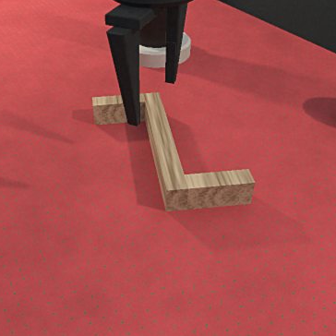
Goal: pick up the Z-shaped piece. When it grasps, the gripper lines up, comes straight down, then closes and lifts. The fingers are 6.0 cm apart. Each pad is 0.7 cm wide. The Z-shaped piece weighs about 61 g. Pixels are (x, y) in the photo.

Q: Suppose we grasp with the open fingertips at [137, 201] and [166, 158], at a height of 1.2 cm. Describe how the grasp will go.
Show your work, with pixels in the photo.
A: Way in: a finger hits the Z-shaped piece at [163, 148].
Answer: A finger hits the Z-shaped piece on the way in.
